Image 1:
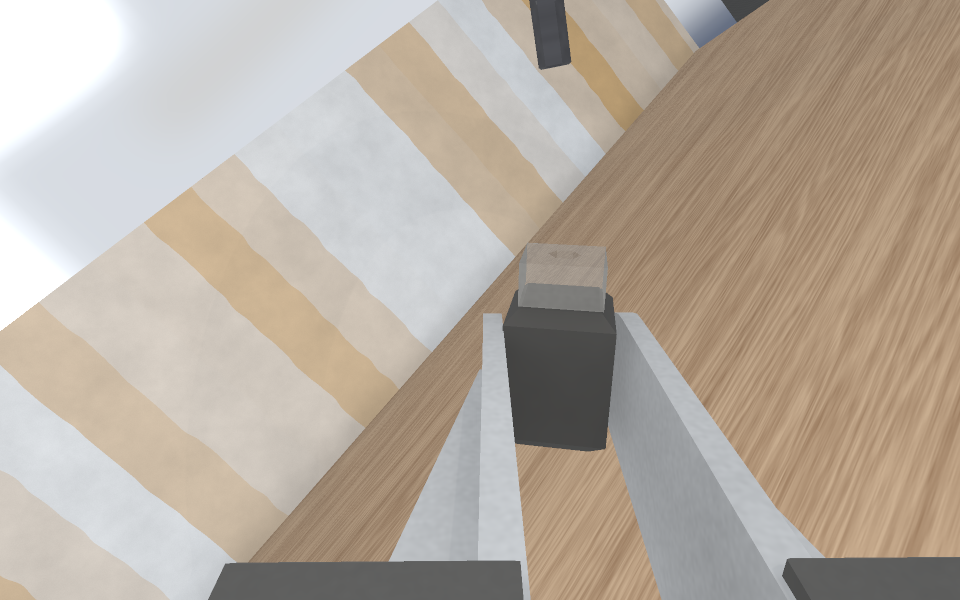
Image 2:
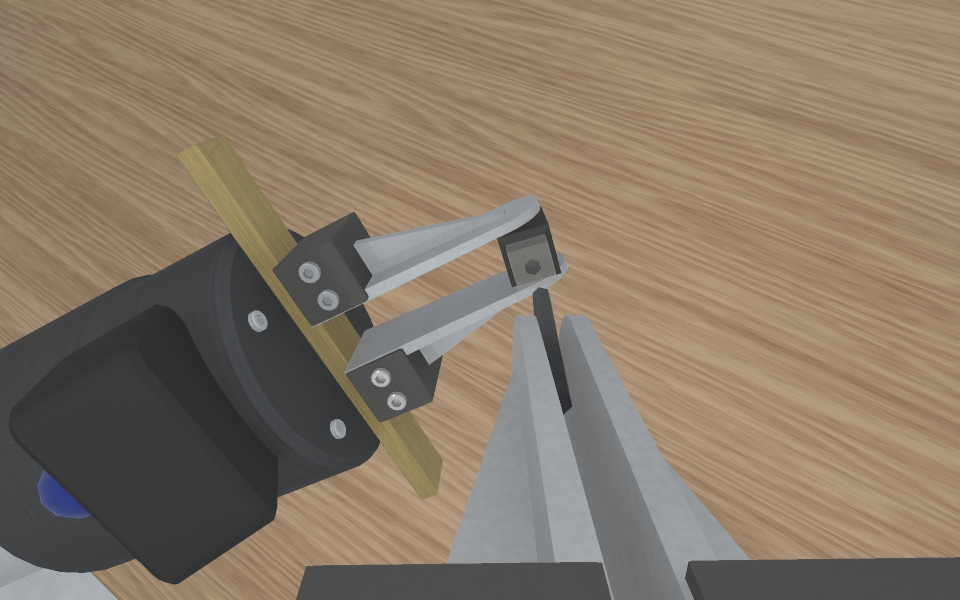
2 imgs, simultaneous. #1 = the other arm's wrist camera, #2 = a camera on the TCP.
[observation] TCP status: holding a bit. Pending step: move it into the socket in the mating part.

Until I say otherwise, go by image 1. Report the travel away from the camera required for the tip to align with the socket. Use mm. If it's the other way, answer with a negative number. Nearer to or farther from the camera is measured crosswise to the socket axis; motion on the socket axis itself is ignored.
-0.2

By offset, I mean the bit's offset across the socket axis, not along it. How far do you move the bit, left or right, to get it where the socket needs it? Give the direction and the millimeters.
2.2 mm right

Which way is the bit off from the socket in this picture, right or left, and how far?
Left, 2.2 mm

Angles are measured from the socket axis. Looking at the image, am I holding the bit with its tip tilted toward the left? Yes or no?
No

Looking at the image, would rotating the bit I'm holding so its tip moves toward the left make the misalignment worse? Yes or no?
No
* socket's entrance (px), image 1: (564, 254)
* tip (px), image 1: (555, 67)
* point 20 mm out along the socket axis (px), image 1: (575, 72)
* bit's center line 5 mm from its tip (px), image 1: (548, 15)
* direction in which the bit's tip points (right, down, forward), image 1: [0.18, 0.92, 0.34]
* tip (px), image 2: (541, 295)
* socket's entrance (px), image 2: (532, 267)
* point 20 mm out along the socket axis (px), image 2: (543, 304)
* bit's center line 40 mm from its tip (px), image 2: (552, 374)
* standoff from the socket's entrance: 20.5 mm
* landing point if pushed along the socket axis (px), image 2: (530, 258)
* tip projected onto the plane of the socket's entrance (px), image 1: (546, 253)

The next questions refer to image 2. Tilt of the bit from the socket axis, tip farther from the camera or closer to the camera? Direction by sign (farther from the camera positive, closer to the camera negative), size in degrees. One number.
11

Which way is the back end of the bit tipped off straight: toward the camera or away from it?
The back end is tipped toward the camera.
